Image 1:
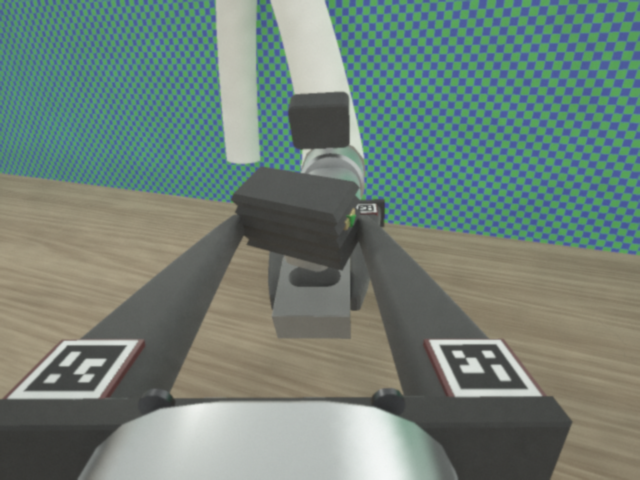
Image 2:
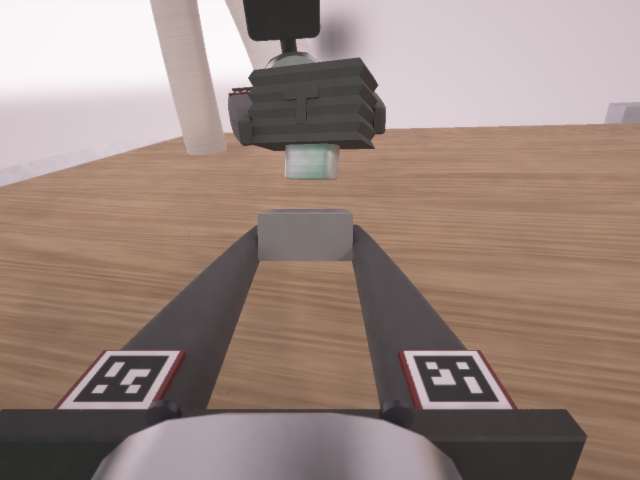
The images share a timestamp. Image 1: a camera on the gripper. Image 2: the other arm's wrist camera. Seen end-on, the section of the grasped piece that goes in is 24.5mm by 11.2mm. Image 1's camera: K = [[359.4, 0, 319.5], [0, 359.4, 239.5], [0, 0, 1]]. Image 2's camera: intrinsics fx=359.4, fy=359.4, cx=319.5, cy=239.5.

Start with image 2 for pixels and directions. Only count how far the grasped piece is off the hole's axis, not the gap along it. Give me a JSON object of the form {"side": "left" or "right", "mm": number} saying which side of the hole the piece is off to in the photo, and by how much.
{"side": "right", "mm": 2.2}

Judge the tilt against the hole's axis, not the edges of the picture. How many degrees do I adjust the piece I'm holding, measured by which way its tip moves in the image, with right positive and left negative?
2°

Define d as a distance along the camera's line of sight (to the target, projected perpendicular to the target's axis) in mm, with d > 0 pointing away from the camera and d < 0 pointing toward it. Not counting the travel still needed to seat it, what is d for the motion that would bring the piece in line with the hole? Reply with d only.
-1.7

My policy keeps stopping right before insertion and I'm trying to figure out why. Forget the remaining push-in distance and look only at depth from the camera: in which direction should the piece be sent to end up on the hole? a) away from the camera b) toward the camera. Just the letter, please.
b

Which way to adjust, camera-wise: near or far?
Near.
